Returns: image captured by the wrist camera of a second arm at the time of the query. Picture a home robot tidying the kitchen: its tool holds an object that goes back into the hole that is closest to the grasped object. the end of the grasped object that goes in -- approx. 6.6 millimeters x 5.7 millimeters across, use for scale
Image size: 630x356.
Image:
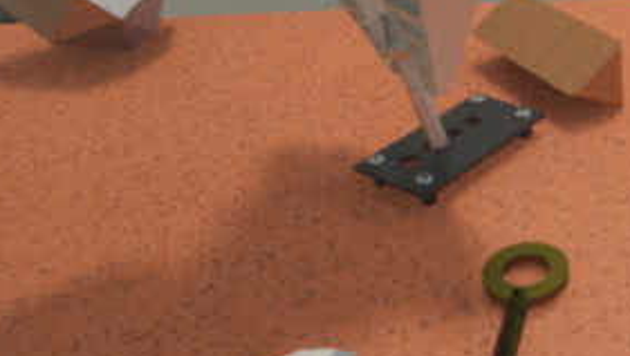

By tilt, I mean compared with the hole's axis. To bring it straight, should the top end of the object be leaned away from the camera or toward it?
Lean it 12 degrees toward the camera.
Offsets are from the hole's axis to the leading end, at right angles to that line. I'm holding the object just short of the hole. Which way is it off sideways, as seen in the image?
Right.
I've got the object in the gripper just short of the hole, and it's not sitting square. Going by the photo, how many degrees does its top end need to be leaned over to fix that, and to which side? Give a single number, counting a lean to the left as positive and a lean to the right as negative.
-9°
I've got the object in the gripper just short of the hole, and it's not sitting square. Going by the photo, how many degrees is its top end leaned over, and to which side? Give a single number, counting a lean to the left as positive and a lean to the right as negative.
9°
